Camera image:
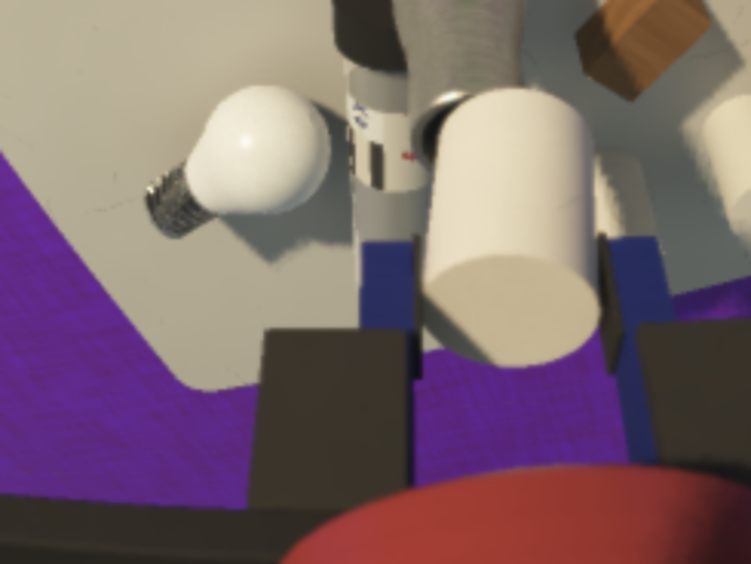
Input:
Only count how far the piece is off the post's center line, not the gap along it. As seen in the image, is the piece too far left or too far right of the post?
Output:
Too far right

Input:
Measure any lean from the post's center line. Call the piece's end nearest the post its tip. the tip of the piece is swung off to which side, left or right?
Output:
right

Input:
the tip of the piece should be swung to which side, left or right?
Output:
left

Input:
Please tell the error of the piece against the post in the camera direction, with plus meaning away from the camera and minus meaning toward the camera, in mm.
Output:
-2.1 mm

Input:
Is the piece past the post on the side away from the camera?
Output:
No

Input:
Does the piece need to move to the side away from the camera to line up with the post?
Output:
Yes
